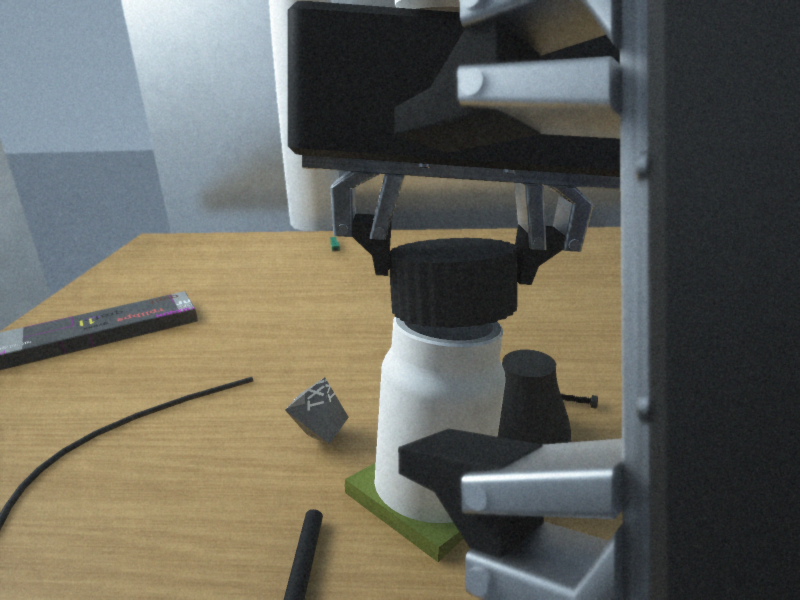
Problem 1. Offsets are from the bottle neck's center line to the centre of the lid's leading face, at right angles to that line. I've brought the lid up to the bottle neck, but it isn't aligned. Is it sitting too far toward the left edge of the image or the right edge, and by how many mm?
The right edge, 1.9 mm

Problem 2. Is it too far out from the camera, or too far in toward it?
Too far out from the camera, 2.6 mm.

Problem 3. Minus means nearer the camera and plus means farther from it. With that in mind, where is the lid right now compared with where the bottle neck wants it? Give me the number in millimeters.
+2.6 mm

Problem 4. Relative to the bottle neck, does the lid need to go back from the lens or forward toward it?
Forward toward the lens, 2.6 mm.

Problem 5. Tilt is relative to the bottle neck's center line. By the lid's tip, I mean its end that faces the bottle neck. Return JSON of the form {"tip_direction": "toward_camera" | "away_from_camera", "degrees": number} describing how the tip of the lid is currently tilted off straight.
{"tip_direction": "toward_camera", "degrees": 3}

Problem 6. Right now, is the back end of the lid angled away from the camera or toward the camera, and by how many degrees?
Away from the camera, 3 degrees

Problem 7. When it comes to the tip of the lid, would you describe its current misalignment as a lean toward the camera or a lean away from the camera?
Toward

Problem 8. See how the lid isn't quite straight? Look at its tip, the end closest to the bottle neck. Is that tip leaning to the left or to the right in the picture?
Right

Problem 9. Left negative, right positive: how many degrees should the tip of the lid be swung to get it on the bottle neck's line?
-7°

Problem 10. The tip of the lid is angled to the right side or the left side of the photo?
It is angled to the right side.
